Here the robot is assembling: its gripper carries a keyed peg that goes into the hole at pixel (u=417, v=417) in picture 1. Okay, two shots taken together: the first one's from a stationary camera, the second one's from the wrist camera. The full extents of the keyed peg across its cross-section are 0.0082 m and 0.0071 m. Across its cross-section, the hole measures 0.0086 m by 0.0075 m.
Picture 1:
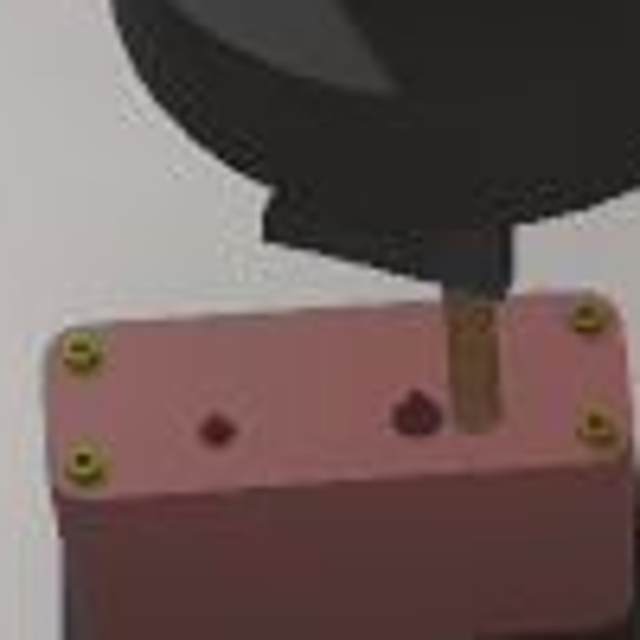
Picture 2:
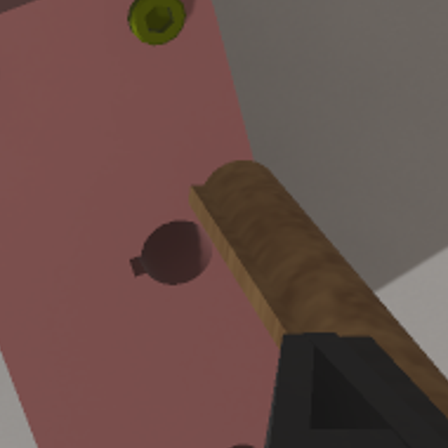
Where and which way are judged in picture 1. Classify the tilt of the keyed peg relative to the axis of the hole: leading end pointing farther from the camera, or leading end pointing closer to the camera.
closer
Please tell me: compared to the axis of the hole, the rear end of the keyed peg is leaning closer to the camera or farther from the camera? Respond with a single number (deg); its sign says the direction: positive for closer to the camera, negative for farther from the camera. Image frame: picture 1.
-3.0
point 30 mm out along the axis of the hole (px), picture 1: (408, 293)
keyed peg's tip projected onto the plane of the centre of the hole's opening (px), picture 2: (212, 165)
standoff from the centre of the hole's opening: 7.5 mm
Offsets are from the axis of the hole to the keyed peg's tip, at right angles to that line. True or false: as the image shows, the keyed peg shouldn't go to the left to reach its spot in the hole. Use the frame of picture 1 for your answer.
False
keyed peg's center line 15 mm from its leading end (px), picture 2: (293, 267)
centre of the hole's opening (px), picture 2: (176, 253)
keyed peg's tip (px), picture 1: (476, 417)
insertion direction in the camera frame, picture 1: [-0.07, 0.55, 0.83]
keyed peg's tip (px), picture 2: (238, 193)
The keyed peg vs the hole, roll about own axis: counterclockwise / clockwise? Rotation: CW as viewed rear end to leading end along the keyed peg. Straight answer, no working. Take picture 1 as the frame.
clockwise
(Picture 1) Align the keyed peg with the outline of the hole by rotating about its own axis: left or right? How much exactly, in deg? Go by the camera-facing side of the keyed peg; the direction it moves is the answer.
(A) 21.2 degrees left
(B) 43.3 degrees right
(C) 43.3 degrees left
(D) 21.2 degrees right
D
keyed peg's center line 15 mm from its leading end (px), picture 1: (472, 350)
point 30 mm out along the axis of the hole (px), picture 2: (289, 419)
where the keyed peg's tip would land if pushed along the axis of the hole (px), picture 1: (478, 447)
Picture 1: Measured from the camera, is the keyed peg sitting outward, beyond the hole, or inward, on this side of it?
Inward
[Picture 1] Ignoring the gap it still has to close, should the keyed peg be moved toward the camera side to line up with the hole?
No
